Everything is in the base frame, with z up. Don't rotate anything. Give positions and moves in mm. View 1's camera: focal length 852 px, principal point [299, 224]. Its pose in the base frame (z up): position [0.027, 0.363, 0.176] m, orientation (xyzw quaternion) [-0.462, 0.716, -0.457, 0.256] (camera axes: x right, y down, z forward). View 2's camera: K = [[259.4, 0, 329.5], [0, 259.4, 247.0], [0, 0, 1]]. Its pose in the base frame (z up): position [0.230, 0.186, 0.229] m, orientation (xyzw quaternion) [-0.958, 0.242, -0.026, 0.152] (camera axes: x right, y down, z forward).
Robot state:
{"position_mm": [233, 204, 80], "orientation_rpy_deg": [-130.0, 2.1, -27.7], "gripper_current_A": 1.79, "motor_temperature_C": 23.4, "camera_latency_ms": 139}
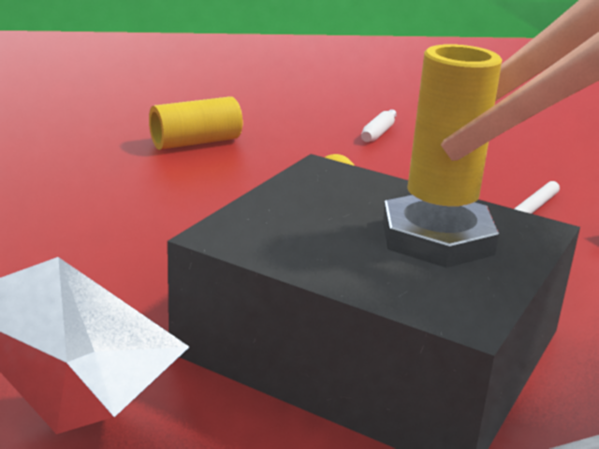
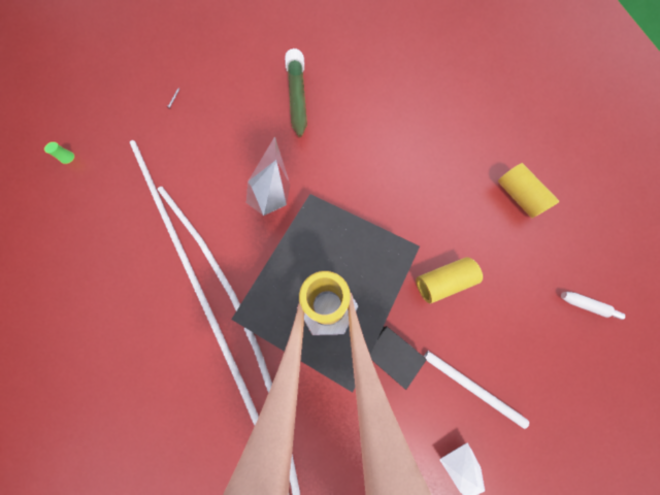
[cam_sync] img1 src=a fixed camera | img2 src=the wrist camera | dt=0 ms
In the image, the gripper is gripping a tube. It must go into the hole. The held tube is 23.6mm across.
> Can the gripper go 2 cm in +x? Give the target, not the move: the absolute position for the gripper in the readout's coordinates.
[253, 204, 80]

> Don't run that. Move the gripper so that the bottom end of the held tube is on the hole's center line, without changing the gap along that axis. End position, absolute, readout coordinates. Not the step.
[233, 204, 80]

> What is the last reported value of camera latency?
139 ms
